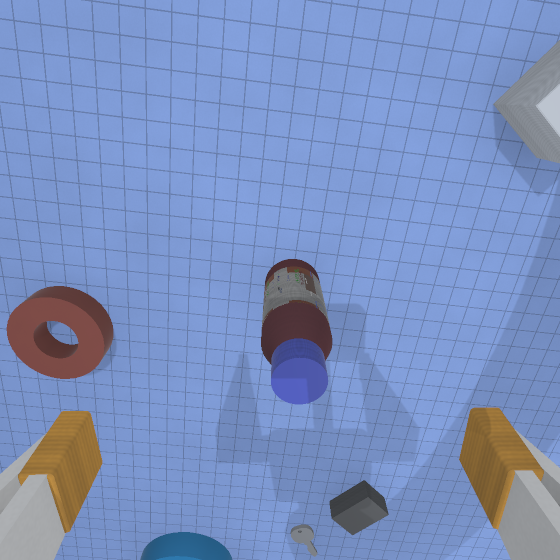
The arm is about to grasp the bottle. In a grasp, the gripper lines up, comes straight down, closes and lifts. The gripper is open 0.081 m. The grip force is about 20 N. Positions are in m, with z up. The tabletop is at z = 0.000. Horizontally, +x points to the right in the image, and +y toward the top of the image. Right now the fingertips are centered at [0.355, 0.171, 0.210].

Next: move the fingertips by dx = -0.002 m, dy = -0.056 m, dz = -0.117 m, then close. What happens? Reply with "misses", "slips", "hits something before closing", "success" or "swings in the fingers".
success
